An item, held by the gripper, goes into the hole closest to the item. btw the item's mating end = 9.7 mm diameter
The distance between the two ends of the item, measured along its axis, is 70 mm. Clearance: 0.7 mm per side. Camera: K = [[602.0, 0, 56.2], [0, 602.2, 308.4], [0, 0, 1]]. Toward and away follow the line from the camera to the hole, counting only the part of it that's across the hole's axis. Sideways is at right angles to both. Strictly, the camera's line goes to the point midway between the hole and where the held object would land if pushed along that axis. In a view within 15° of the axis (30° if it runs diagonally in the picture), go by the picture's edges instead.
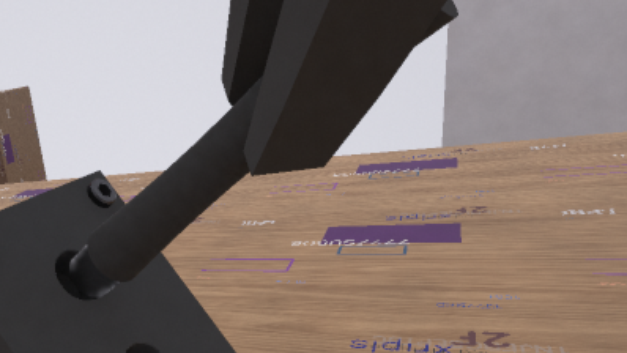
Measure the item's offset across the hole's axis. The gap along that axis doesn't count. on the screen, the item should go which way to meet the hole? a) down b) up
b

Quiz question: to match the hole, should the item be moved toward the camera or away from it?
Toward it

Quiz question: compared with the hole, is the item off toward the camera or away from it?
Away from it

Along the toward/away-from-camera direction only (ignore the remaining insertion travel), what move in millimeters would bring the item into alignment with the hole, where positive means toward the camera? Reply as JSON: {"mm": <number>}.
{"mm": 1.3}
